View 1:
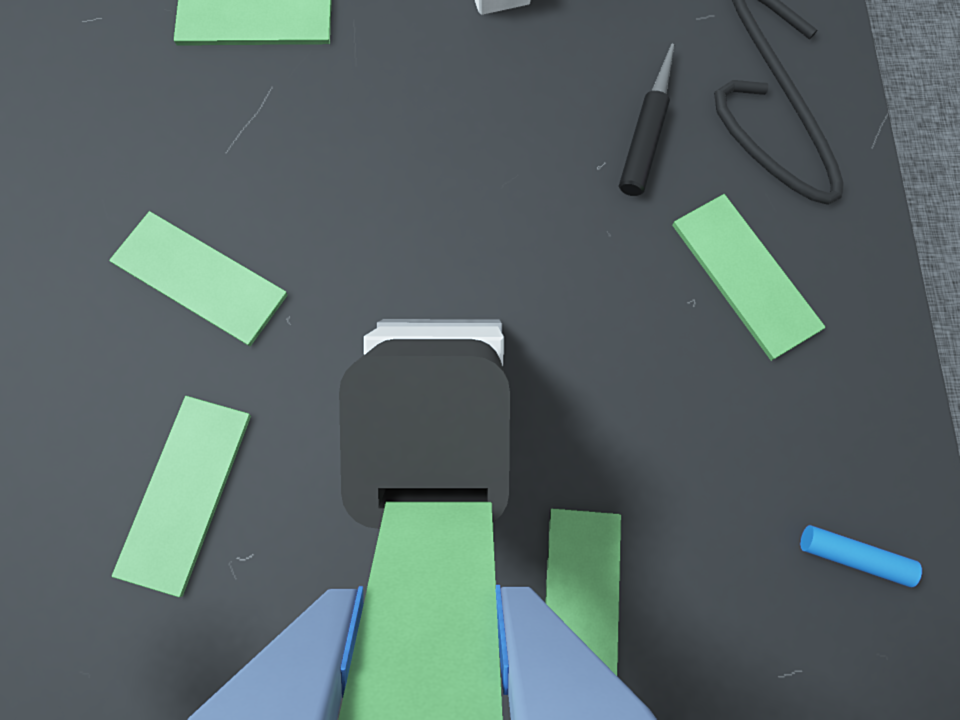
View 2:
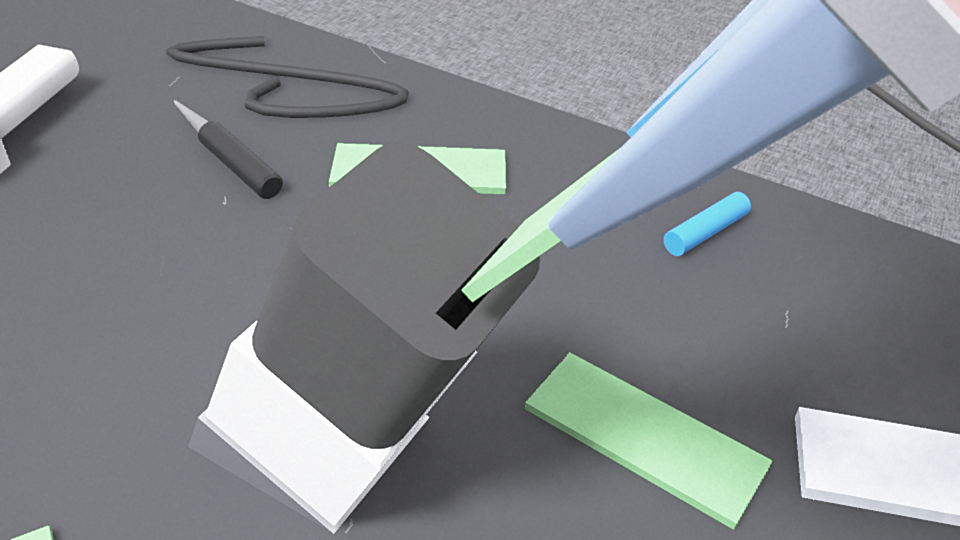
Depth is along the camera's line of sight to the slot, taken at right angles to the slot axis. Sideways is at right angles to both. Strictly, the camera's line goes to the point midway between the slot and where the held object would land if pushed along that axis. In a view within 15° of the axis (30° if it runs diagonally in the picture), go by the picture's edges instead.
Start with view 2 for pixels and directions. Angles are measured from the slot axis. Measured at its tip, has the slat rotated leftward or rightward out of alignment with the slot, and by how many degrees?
Leftward, 12°

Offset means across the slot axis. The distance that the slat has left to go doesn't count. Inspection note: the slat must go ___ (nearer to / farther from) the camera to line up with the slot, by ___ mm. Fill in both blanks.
Nearer to, 1.7 mm

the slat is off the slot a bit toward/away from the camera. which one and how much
away, 1.7 mm

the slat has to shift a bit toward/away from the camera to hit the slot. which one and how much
toward, 1.7 mm
